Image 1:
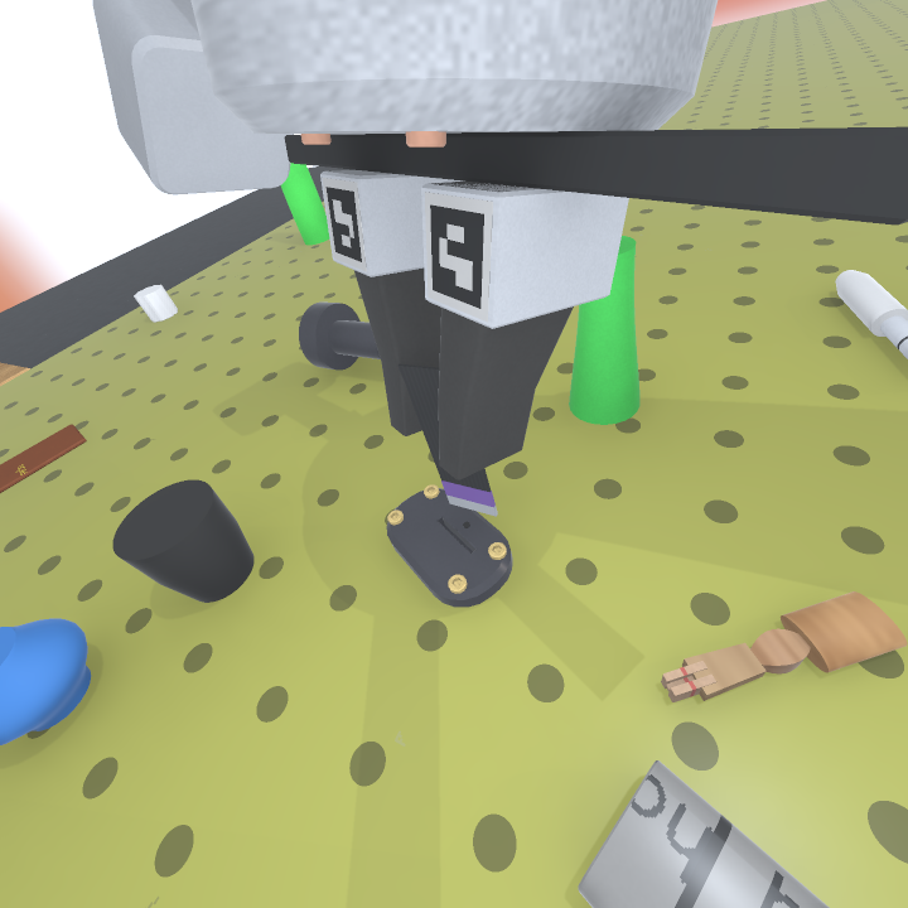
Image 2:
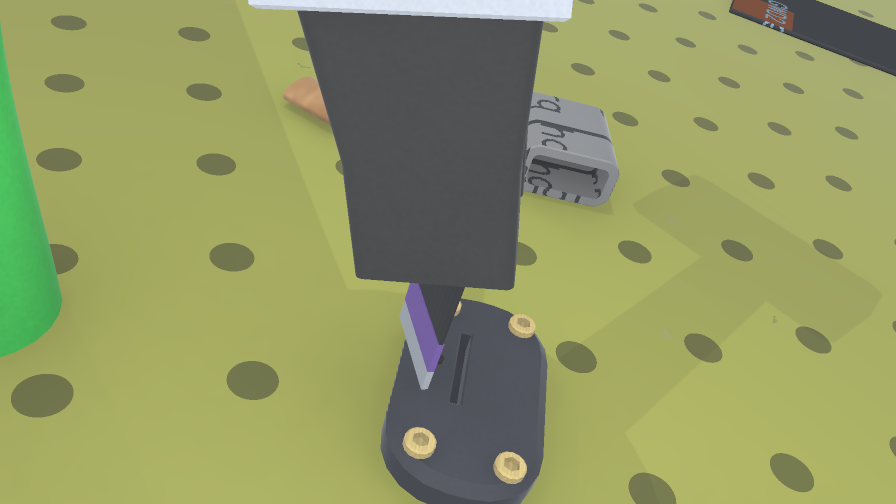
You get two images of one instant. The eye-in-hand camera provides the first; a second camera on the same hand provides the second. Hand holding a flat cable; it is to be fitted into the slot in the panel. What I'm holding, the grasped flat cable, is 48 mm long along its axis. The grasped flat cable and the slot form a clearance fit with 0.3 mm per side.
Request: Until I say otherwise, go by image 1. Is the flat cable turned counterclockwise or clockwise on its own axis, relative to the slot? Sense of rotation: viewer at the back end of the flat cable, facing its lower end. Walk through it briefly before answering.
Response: Across its lower end, its midline runs from (450, 502) to (497, 515)
Matched to the slot, that would run from (457, 495) to (490, 523)
So it's rolled about 24° counterclockwise
Answer: counterclockwise
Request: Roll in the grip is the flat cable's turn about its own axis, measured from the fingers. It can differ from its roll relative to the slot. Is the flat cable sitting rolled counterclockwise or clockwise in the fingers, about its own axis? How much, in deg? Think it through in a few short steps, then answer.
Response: Across its lower end, its midline runs from (450, 502) to (497, 515)
Square in the fingers, that would run from (457, 495) to (490, 523)
So it's rolled about 24° counterclockwise
Answer: 24° counterclockwise
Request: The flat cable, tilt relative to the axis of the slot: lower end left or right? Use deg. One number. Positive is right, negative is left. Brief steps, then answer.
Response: Lower end at (473, 508)
30 mm back along its center line: (447, 430)
If it were straight, that would be at (450, 429)
The difference has a component of 3.3 px left
At about 4.18 px/mm, that's 3.3 / 4.18 = 0.8 mm
Its back end leans asin(0.8 / 30) = 2° that way, so its lower end points right
Answer: 2
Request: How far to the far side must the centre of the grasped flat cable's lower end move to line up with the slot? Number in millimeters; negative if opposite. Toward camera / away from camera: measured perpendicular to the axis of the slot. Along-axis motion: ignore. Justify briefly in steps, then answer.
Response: Image 1: lower end at (473, 508), slot at (455, 533)
Image 2: lower end at (412, 351), slot at (461, 366)
Let g be the gap along the axis, d the offset away from image 1's camera, and s the offset to the right in image 1
s ≈ 6.8 mm
In image 1 it looks 5.0 mm out along the axis: 0.61 g + 0.79 d - 0.03 s = 5.0
In image 2 it looks -0.6 mm out along the axis: 0.71 g - 0.67 d + 0.2 s = -0.6
Solving: g = 2.0 mm, d = 5.0 mm
Answer: -5.0
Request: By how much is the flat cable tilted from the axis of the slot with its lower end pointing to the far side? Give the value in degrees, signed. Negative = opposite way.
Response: -1
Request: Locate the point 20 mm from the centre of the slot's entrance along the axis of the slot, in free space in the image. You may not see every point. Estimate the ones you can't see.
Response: (439, 486)
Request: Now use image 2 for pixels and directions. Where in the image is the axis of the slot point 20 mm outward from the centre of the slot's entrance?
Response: (496, 274)
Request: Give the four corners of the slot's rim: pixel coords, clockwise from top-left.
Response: (462, 331), (471, 334), (460, 403), (450, 401)
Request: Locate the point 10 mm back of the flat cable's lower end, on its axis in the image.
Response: (428, 306)
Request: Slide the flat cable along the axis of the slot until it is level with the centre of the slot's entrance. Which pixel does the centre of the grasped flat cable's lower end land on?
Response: (410, 359)
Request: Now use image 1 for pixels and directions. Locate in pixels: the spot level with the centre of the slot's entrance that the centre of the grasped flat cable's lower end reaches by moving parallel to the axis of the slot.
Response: (474, 513)
